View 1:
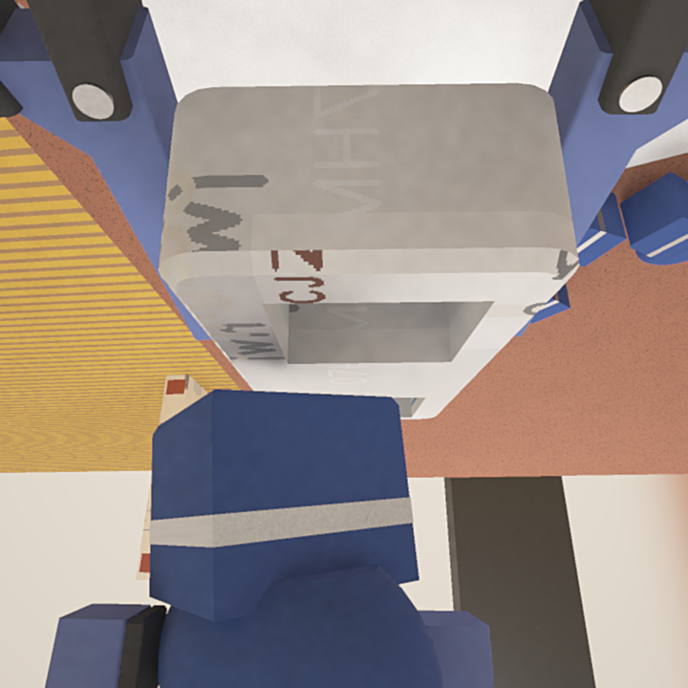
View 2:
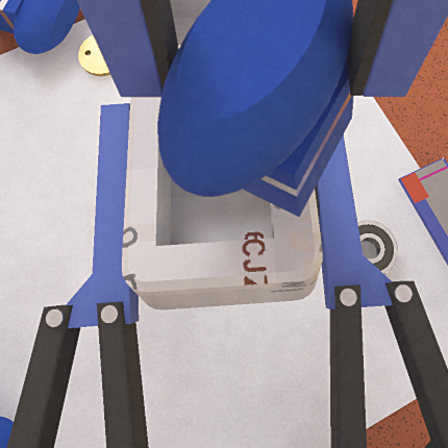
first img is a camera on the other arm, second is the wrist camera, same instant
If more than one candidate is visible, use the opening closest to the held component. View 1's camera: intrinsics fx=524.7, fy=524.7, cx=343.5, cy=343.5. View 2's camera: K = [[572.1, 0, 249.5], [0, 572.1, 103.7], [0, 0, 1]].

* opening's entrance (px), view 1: (373, 338)
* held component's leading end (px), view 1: (269, 411)
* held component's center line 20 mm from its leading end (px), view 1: (275, 545)
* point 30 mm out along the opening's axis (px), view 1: (378, 546)
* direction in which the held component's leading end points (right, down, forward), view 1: [-0.09, -0.95, 0.29]
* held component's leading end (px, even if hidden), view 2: (274, 144)
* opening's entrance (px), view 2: (213, 186)
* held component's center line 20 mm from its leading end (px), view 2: (267, 104)
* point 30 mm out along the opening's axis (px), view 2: (200, 133)
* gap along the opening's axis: 10.2 mm
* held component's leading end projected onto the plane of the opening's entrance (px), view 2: (274, 161)
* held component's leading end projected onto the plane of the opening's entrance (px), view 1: (271, 350)

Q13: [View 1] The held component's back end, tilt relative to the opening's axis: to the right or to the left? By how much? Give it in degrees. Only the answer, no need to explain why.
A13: 4.4° right

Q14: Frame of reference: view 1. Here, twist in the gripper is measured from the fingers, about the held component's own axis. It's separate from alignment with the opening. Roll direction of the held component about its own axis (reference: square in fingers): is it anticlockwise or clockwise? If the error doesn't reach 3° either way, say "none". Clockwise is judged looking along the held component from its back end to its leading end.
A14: clockwise

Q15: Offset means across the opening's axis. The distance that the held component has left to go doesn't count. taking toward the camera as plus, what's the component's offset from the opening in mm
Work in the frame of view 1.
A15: -6.8 mm

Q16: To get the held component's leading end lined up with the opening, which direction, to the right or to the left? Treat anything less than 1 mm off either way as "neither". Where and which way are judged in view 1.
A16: right

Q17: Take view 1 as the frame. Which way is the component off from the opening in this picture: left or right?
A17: left

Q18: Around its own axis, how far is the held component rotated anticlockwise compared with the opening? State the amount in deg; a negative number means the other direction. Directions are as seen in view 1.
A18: -33.0

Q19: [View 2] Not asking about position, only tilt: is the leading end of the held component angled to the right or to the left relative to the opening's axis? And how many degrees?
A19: 4.3° right

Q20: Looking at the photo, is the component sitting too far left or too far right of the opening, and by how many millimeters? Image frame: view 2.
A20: Too far right, 16.8 mm

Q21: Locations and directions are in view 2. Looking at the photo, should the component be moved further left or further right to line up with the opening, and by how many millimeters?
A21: Further left, 16.8 mm
